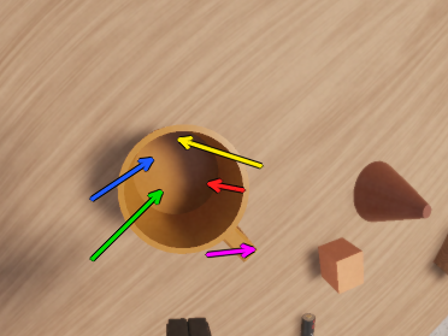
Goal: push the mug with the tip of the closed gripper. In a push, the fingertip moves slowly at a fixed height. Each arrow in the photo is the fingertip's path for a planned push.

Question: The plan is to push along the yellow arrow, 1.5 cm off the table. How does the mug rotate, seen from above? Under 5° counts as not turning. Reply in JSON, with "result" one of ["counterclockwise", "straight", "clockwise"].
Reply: {"result": "counterclockwise"}
